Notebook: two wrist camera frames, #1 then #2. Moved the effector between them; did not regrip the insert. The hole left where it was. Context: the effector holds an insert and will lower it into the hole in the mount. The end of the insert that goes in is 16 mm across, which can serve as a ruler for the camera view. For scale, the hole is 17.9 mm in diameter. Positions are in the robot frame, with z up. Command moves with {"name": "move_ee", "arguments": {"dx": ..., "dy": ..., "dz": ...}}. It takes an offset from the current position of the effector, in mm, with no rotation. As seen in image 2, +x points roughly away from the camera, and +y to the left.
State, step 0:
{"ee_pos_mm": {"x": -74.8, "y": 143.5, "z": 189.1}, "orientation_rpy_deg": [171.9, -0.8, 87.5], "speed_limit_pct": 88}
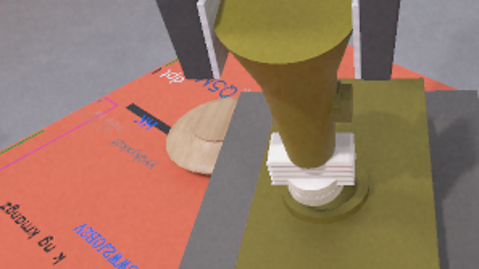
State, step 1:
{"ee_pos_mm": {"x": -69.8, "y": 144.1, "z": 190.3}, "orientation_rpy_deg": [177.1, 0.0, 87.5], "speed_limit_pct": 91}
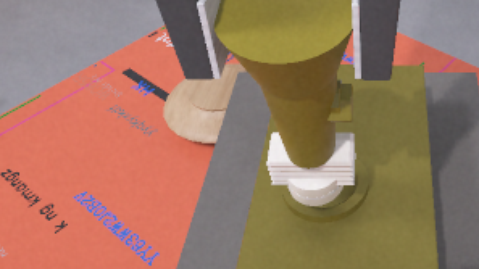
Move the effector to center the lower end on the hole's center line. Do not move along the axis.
{"name": "move_ee", "arguments": {"dx": 6.4, "dy": -1.7, "dz": 0.0}}

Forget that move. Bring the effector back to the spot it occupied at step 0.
{"name": "move_ee", "arguments": {"dx": -5.0, "dy": -0.6, "dz": -1.2}}

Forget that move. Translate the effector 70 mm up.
{"name": "move_ee", "arguments": {"dx": 0.0, "dy": 0.0, "dz": 70.0}}
